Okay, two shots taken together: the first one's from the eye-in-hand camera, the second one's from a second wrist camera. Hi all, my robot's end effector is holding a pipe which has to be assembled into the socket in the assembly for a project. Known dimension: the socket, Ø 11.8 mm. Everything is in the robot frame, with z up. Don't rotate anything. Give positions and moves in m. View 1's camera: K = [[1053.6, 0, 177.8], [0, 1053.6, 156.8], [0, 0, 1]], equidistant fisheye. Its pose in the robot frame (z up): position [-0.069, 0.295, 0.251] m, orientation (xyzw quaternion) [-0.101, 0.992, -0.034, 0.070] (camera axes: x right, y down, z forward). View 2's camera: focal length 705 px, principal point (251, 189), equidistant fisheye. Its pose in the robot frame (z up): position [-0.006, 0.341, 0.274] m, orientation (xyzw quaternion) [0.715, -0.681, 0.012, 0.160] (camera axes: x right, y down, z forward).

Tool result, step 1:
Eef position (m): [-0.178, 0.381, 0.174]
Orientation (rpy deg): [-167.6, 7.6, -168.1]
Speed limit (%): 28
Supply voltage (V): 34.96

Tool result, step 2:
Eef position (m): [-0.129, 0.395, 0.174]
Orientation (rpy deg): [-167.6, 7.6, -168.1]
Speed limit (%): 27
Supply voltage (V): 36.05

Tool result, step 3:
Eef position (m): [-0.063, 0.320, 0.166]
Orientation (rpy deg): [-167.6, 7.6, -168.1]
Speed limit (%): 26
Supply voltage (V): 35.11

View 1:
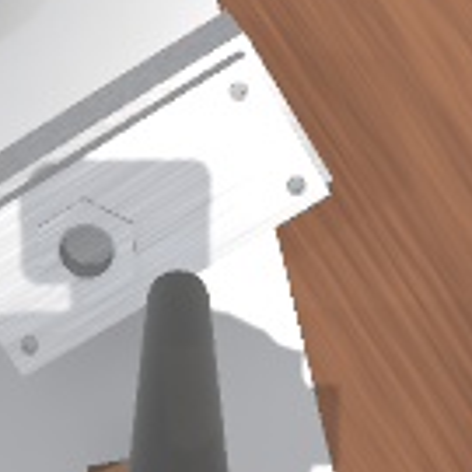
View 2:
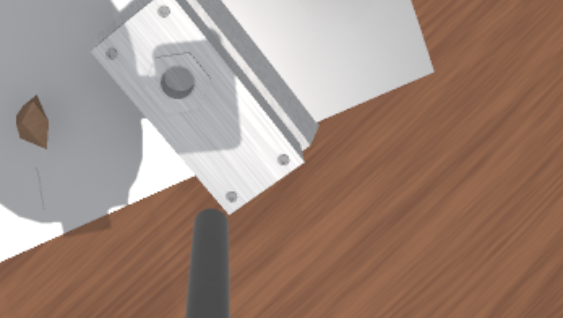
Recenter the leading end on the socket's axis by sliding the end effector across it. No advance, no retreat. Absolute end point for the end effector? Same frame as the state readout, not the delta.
[-0.047, 0.337, 0.165]
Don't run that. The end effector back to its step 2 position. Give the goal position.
[-0.129, 0.395, 0.174]
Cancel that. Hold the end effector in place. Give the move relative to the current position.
[0.000, 0.000, 0.000]
